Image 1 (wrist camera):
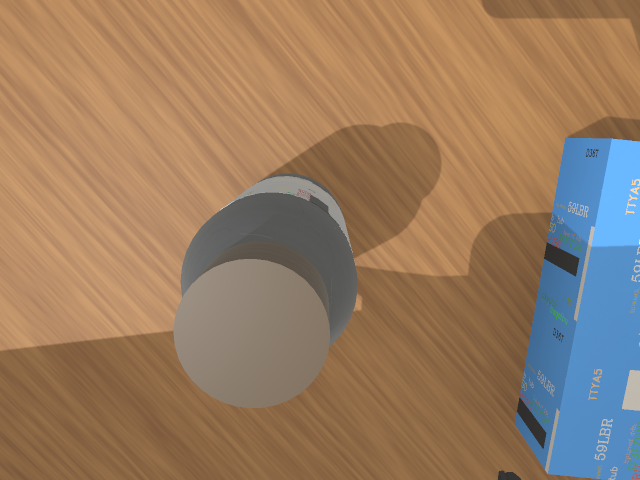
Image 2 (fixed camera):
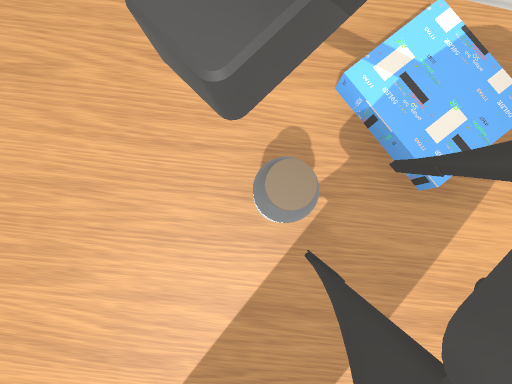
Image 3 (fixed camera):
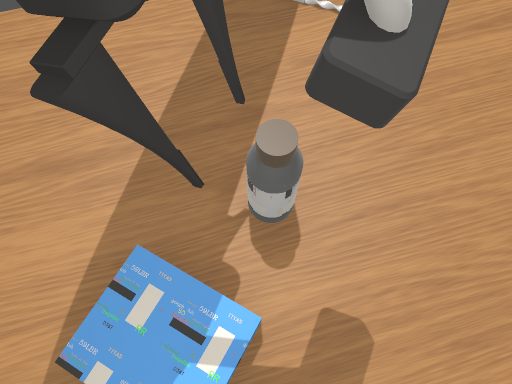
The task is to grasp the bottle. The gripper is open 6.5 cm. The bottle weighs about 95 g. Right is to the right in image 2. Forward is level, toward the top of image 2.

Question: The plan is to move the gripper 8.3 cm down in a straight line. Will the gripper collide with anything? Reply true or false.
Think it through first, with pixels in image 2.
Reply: Path of the gripper's tip: [352, 210] to [324, 213]
Height above the table: 10.8 cm to 2.5 cm
Nothing is in the way.
Answer: false
